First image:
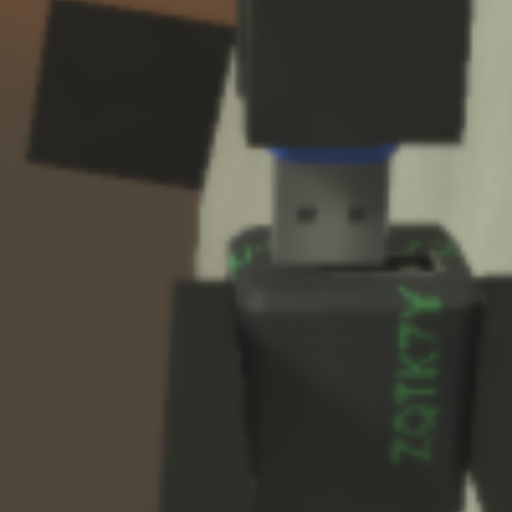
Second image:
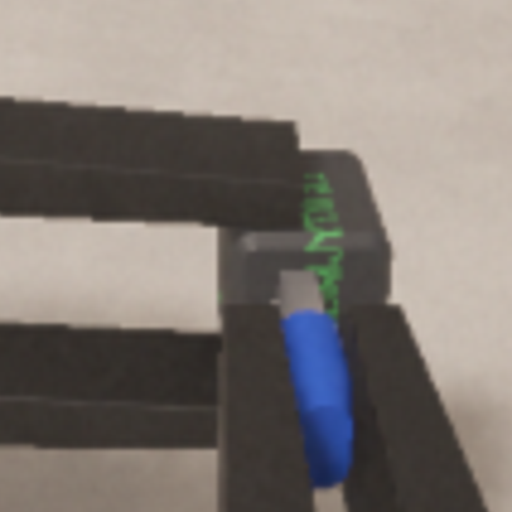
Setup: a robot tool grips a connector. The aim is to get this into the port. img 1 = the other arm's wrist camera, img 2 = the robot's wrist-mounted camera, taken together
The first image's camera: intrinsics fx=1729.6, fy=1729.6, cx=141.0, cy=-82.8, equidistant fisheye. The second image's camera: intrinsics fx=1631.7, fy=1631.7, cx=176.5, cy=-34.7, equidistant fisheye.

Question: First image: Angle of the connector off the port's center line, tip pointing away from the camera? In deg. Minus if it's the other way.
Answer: 0.0
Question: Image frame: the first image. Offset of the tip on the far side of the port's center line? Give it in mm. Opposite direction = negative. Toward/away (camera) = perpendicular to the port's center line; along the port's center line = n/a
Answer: -0.7
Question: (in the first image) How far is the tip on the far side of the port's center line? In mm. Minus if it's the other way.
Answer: -0.7
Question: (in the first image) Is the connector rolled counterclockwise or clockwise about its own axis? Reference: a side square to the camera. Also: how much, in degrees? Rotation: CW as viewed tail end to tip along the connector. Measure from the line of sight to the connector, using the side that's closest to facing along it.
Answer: counterclockwise, 7.4°
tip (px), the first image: [327, 256]
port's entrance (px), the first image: [376, 263]
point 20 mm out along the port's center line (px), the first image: [384, 85]
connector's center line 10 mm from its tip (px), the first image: [331, 168]
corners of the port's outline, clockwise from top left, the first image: [315, 255], [429, 252], [438, 270], [321, 274]
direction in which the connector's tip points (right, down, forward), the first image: [-0.01, 0.97, 0.22]
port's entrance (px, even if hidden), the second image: [292, 345]
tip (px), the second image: [295, 312]
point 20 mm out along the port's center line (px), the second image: [308, 428]
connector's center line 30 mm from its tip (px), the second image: [321, 442]
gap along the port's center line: 0.9 mm
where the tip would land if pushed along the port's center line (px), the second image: [294, 308]
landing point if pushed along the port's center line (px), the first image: [327, 264]
